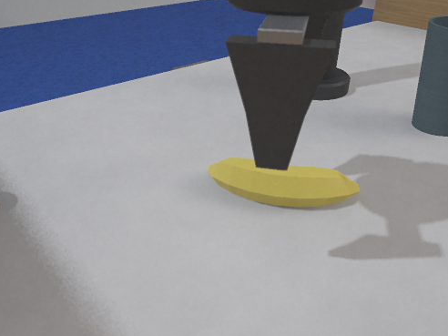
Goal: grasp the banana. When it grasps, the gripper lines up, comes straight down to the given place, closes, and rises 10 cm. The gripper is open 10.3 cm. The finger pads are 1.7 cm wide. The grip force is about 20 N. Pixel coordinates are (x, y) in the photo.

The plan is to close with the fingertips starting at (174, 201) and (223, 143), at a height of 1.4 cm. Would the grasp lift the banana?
No
